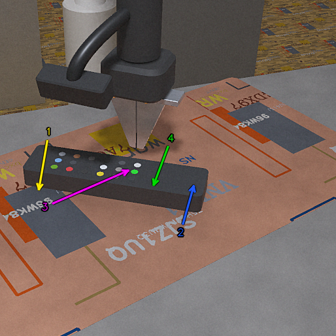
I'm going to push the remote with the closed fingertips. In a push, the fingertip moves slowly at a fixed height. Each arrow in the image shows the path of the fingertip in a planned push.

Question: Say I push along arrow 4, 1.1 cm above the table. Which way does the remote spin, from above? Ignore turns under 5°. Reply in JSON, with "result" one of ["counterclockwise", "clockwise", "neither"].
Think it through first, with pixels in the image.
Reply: The push goes from (168, 146) to (153, 184).
In the image, it goes mostly down.
The center of mass is at (115, 176).
The push's line passes right of the center of mass.
Pushing down, right of the center of mass, turns it clockwise.
Answer: {"result": "clockwise"}
